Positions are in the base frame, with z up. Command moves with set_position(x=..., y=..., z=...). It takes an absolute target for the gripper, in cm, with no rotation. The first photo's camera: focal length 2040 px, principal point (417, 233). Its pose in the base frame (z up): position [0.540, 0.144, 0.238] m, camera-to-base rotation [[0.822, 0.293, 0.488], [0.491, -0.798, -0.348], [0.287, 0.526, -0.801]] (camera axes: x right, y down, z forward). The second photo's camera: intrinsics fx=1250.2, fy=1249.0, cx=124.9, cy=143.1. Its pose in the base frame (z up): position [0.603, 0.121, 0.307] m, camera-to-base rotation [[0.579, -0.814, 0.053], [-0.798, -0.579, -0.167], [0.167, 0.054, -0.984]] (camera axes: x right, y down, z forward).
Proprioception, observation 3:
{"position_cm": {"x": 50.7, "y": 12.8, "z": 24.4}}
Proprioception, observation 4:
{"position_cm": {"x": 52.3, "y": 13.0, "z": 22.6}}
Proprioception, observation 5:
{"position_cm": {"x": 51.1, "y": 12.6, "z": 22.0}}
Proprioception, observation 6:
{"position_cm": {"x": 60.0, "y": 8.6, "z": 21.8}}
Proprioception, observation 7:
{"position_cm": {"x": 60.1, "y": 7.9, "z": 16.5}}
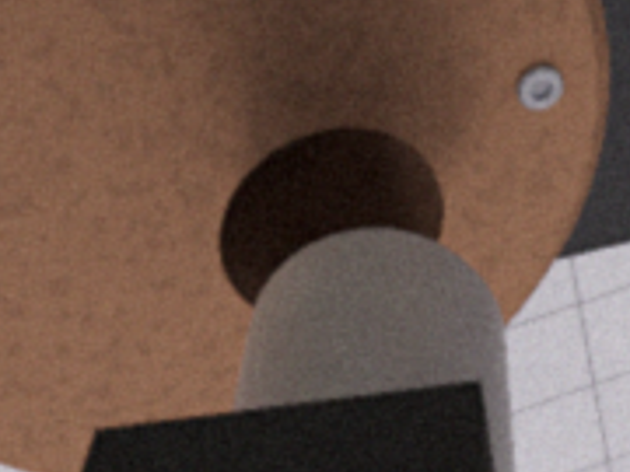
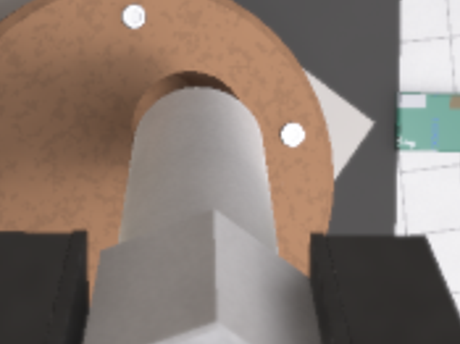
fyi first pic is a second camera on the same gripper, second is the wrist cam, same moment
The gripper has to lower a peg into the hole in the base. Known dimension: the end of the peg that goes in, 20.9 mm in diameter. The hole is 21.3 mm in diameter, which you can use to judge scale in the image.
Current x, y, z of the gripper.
{"x": 60.1, "y": 7.9, "z": 16.5}
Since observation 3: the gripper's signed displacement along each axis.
{"x": 9.4, "y": -4.9, "z": -7.9}
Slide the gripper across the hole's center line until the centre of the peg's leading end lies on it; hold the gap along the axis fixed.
set_position(x=60.4, y=7.7, z=16.5)
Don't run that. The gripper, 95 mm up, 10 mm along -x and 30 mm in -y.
set_position(x=59.1, y=4.9, z=26.0)
